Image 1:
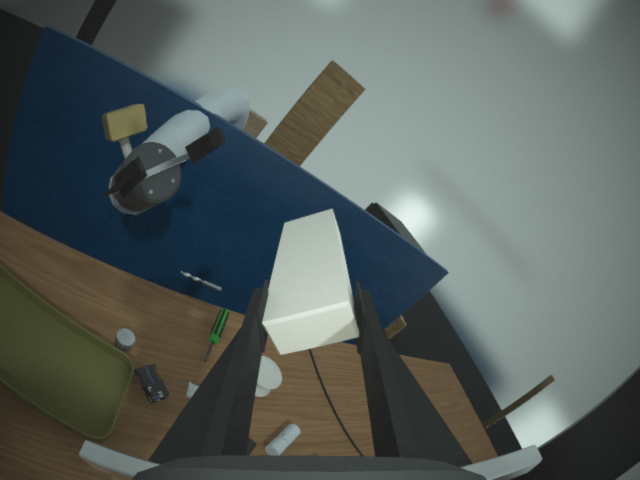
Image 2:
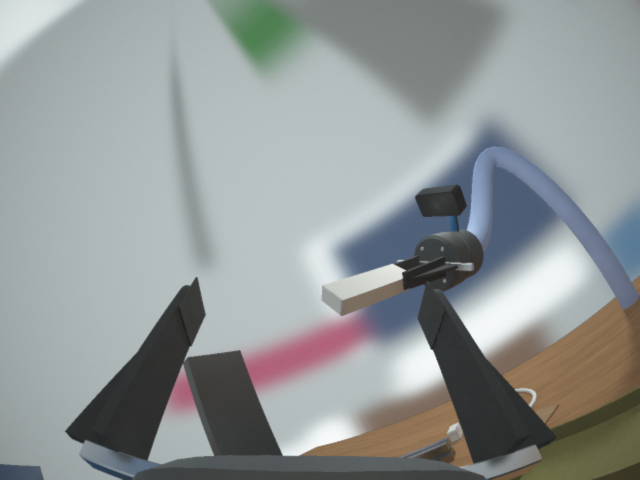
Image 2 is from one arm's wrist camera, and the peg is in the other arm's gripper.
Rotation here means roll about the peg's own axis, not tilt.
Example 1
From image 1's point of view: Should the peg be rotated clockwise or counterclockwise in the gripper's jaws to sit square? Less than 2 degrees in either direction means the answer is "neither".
Clockwise
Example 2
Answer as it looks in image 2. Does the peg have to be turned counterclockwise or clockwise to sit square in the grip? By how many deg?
Counterclockwise, 19 degrees
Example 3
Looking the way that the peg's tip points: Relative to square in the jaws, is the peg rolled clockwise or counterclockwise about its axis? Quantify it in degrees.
Counterclockwise, 19 degrees
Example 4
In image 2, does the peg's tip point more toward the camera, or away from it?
Toward
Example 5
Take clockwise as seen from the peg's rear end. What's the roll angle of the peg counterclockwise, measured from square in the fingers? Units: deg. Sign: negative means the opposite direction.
+19
